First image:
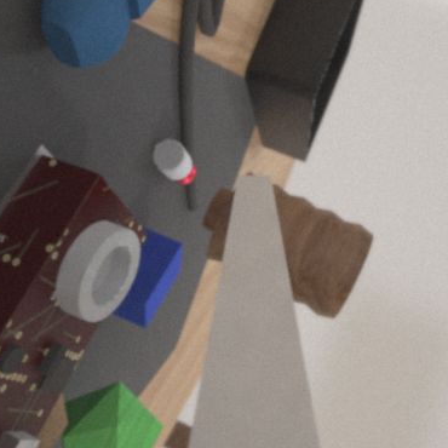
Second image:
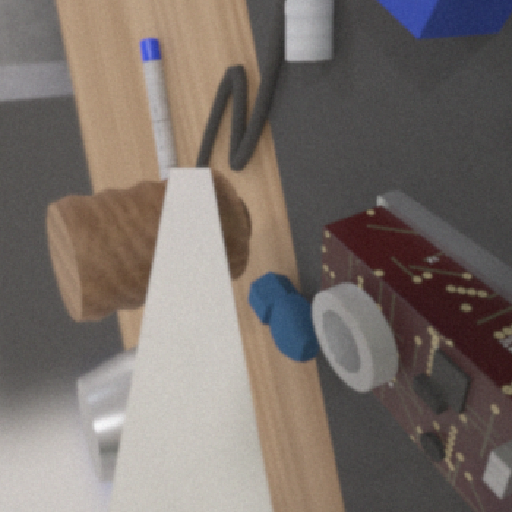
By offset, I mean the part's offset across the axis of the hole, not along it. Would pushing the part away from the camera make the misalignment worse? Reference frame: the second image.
Yes

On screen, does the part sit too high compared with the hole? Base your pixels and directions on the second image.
Yes

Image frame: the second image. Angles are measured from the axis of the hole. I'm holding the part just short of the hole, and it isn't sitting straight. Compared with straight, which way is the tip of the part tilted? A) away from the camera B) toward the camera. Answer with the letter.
A

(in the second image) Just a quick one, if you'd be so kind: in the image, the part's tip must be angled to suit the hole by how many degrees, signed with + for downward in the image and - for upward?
-3°

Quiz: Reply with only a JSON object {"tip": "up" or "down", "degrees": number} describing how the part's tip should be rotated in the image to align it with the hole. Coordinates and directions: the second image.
{"tip": "up", "degrees": 3}
